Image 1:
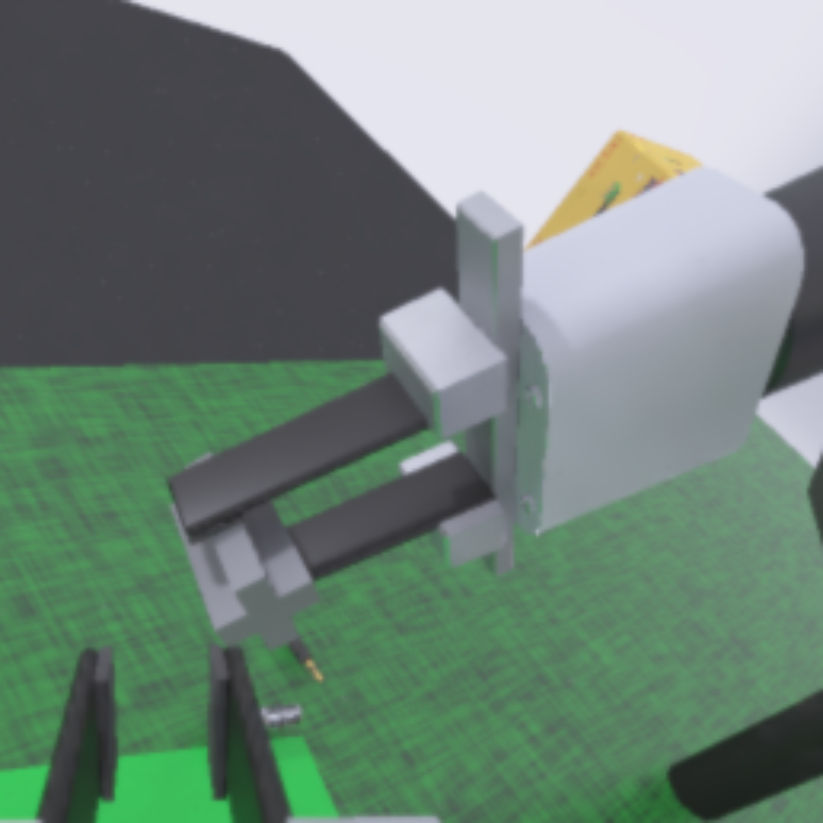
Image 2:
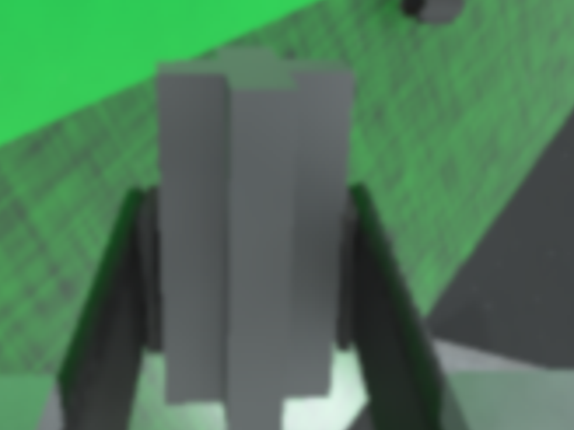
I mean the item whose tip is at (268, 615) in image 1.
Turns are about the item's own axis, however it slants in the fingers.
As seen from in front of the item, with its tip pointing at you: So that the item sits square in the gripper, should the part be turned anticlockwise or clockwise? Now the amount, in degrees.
Clockwise, 6°
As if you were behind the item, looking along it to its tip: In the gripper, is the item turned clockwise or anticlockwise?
Clockwise
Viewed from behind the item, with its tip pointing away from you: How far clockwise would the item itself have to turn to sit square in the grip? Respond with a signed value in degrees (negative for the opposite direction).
-6
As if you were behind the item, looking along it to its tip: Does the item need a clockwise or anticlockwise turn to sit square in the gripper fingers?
Anticlockwise
